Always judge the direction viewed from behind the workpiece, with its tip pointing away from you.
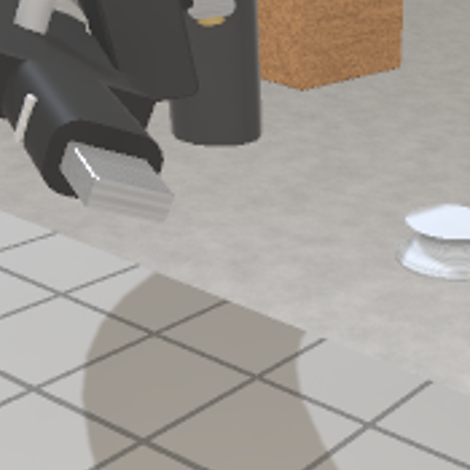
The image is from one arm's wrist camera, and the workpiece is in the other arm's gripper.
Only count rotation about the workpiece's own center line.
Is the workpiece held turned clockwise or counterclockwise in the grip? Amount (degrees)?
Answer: Counterclockwise, 30 degrees
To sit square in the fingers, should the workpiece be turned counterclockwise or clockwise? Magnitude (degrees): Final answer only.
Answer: Clockwise, 30 degrees
